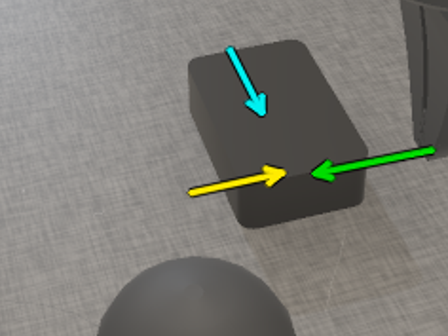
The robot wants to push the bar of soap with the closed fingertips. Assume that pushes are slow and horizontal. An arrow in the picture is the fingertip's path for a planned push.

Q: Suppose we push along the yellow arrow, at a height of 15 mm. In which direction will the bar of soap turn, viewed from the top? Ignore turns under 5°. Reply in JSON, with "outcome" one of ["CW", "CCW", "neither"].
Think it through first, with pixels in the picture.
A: The push goes from (191, 192) to (281, 173).
In the picture, it goes mostly right.
The center of mass is at (273, 128).
The push's line passes below the center of mass.
Pushing right, below the center of mass, turns it counterclockwise.
Answer: {"outcome": "CCW"}
